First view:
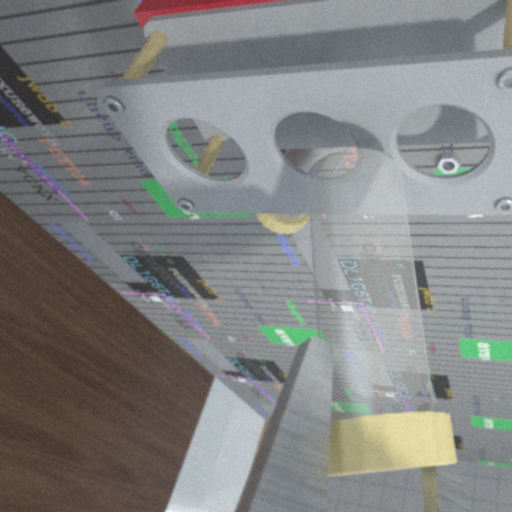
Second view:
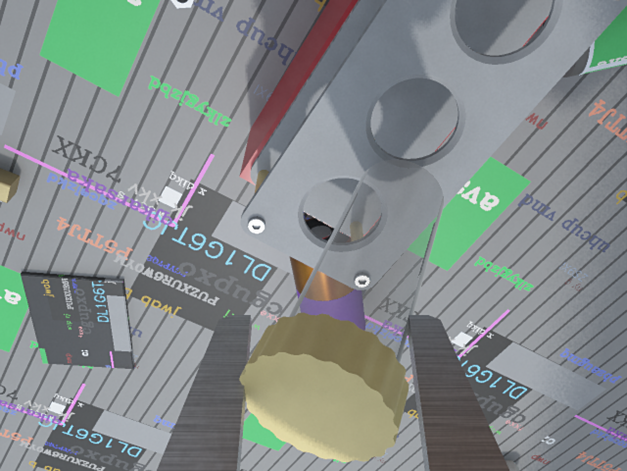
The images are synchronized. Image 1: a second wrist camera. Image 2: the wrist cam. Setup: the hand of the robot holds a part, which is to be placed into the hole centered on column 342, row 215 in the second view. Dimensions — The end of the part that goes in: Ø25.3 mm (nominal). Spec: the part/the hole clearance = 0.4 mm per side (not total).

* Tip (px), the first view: [353, 174]
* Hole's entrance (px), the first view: [441, 148]
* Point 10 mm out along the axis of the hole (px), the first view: [437, 174]
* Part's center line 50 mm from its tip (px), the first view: [372, 354]
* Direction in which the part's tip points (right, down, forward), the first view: [-0.10, -0.94, 0.33]
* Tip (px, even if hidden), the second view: [400, 196]
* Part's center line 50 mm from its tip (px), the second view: [353, 315]
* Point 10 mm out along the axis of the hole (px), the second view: [344, 232]
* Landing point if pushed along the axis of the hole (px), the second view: [394, 172]
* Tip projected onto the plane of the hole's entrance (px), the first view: [363, 137]
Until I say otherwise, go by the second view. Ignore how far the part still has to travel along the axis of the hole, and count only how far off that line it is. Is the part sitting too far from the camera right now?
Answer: No
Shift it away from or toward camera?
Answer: Away
